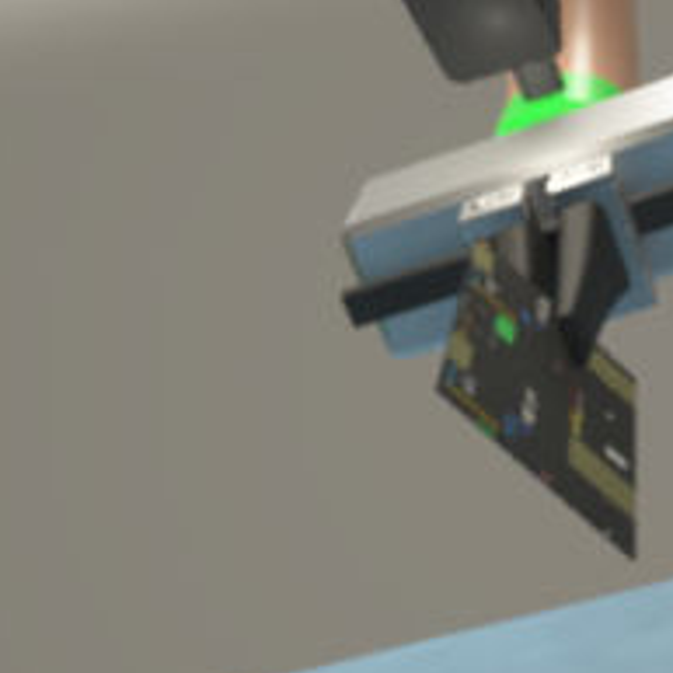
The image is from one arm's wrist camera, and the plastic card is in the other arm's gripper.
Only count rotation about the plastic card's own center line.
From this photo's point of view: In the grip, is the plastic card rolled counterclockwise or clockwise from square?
counterclockwise
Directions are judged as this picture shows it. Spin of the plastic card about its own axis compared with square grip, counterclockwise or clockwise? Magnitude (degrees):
counterclockwise, 26 deg
